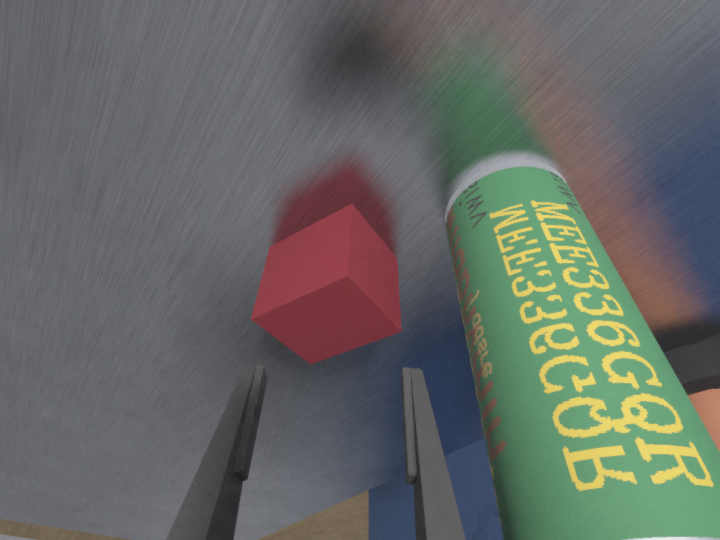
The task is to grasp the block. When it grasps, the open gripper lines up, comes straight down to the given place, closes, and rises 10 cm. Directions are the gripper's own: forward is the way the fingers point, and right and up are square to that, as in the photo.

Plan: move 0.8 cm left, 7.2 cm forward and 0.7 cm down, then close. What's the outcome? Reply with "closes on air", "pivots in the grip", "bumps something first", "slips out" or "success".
bumps something first
